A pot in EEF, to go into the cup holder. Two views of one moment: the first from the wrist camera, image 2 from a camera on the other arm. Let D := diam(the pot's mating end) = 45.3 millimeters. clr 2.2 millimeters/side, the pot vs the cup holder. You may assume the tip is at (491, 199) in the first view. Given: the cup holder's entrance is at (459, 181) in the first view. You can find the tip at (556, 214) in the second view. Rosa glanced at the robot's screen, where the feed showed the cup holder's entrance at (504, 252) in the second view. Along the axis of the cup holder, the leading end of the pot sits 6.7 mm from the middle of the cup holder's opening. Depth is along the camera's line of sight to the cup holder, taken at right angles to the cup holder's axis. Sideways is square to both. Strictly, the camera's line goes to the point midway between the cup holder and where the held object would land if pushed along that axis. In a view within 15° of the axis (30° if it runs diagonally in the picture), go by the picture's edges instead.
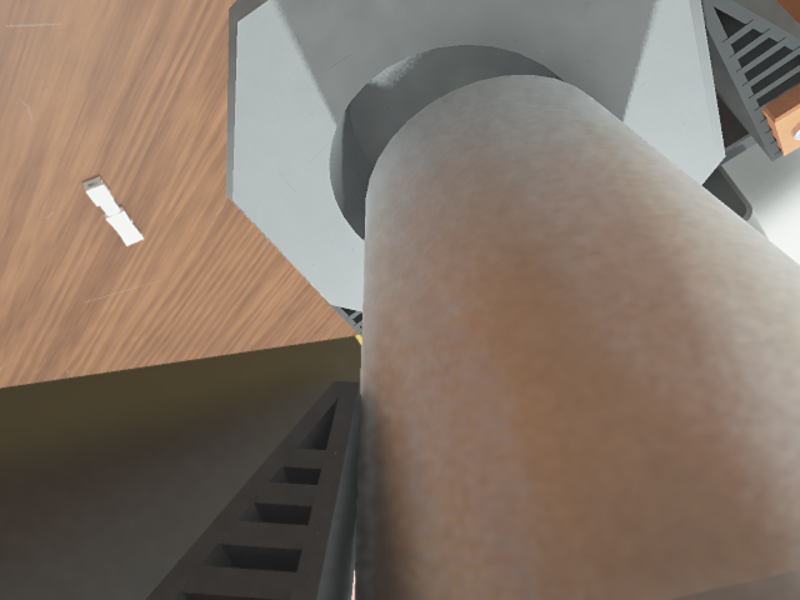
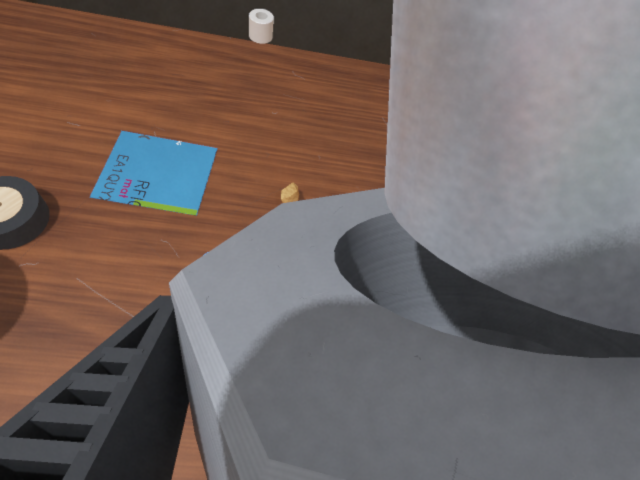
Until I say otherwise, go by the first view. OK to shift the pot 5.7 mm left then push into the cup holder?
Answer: No. Swing the pot's back end 12.0 degrees left and 4.2 degrees toward the camera, pivoting on its tip. Then make that move, and push it straight in.

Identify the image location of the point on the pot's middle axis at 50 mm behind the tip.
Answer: (604, 464)

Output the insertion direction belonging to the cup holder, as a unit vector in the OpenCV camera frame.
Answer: [0.07, -0.73, 0.68]

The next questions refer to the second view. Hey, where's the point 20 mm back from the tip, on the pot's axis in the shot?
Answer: (629, 48)

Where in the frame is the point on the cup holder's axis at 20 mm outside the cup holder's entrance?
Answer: (525, 108)

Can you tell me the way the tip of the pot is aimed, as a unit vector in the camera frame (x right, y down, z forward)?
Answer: [-0.09, 0.85, 0.52]

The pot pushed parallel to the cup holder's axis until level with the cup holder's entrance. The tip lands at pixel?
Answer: (548, 261)

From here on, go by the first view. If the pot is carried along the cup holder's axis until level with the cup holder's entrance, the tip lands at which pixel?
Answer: (489, 177)
